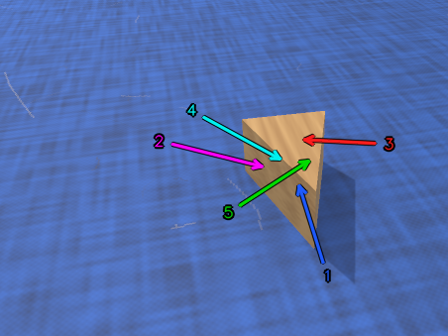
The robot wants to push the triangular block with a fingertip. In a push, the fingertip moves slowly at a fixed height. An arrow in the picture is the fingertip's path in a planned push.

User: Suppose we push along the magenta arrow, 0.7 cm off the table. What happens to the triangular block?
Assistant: It slides, and turns clockwise by about 20° (seen from above).
